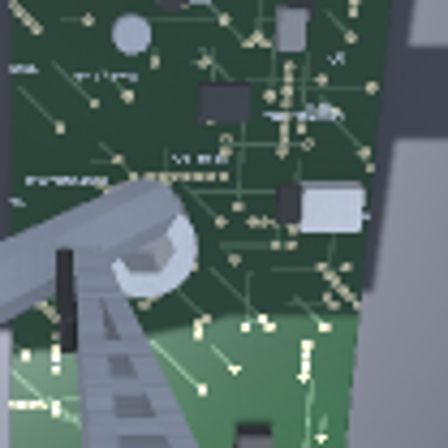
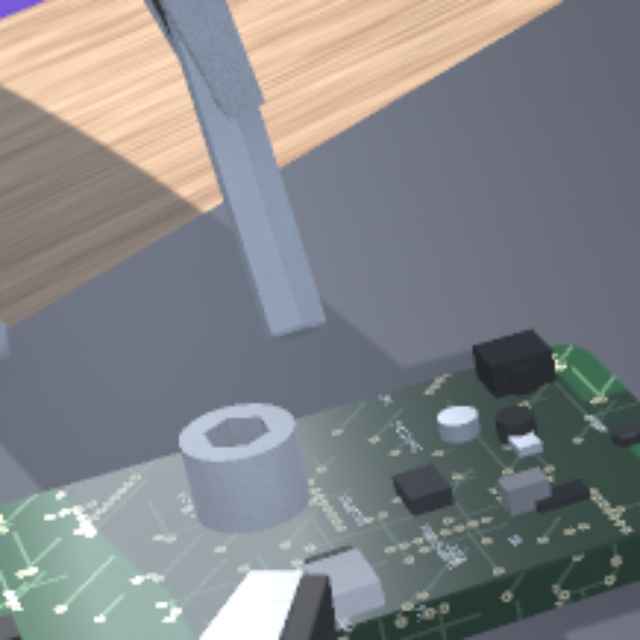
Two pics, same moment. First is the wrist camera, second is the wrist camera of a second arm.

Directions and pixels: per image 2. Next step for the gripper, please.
Swing the gripped object's back end 5 degrees right and 34 degrees towards the camera, pivoting on its leading end. Shift the gripped object 10.9 mm left and 2.5 mm towards the camera. Then slide it straight in.
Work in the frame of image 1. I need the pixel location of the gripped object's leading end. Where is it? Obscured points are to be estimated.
(154, 205)
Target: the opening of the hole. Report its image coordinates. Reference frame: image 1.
(146, 250)
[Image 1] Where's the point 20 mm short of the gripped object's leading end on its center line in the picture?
(83, 241)
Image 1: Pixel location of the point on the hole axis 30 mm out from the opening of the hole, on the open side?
(169, 326)
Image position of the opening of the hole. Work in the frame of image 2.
(236, 431)
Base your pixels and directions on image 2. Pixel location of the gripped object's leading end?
(297, 334)
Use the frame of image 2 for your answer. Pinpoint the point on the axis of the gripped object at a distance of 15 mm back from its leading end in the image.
(265, 229)
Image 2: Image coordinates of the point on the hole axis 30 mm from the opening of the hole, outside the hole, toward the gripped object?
(190, 233)
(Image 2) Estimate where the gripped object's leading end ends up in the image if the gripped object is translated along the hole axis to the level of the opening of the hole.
(313, 408)
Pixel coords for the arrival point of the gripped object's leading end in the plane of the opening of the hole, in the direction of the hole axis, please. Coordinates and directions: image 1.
(146, 181)
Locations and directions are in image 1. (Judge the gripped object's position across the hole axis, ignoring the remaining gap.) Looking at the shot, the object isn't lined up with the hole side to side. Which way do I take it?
Left
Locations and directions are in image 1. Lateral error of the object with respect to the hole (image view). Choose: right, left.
Right
